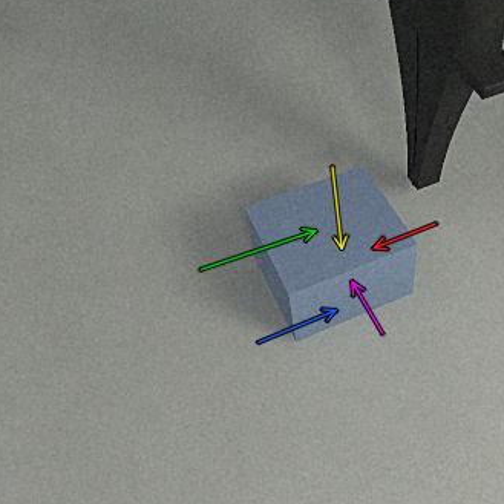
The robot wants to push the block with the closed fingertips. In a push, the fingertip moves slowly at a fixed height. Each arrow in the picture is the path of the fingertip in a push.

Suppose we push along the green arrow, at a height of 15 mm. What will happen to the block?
It slides, and turns clockwise by about 25° (seen from above).
